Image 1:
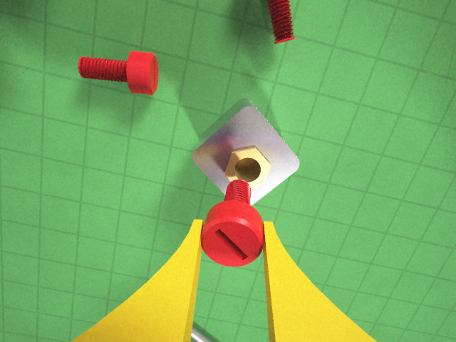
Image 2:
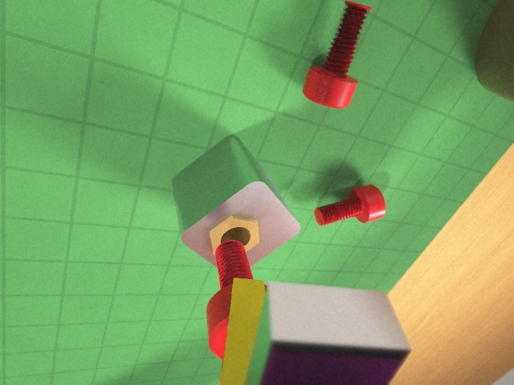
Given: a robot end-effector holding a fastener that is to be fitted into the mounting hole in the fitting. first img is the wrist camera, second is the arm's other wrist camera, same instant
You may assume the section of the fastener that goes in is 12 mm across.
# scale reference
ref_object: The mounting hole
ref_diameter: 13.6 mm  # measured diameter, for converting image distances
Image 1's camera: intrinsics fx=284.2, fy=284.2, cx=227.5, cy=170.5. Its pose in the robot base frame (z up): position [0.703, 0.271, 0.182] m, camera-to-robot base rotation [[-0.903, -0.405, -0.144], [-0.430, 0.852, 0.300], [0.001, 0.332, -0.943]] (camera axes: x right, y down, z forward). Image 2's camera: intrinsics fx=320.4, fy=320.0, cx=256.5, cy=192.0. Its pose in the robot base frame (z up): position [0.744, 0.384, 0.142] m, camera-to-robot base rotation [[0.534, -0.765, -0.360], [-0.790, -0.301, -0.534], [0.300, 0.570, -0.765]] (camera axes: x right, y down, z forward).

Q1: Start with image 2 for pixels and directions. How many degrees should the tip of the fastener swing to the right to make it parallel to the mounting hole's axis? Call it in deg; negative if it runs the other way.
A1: -4

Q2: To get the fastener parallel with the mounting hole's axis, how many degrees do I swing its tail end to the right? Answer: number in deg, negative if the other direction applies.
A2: 4

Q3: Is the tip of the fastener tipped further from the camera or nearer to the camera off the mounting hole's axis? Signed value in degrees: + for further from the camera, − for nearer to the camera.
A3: 8

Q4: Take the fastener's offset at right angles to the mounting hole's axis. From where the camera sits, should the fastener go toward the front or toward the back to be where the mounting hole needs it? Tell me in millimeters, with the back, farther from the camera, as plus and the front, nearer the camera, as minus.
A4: +6.5 mm

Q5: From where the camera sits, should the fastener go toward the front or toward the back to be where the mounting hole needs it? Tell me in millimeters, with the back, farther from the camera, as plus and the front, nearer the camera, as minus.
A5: +6.5 mm

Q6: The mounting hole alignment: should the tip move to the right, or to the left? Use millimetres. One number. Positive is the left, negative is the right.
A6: -3.9
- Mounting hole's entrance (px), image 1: [247, 170]
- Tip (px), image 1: [239, 189]
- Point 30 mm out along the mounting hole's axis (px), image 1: [252, 194]
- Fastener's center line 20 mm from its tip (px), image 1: [235, 212]
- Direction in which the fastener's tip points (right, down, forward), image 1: [0.10, -0.44, 0.89]
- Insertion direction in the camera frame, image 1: [0.00, -0.33, 0.94]
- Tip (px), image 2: [230, 251]
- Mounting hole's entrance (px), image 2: [235, 238]
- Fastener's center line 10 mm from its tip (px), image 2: [233, 268]
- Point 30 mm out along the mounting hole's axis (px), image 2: [256, 294]
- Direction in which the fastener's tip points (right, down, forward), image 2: [-0.20, -0.48, 0.85]
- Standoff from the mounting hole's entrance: 11.4 mm
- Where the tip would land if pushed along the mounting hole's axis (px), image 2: [223, 231]
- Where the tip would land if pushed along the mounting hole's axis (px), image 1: [238, 180]

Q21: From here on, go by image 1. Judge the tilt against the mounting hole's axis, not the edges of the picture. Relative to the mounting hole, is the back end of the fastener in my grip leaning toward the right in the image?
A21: No

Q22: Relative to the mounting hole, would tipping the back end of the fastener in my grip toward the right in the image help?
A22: Yes
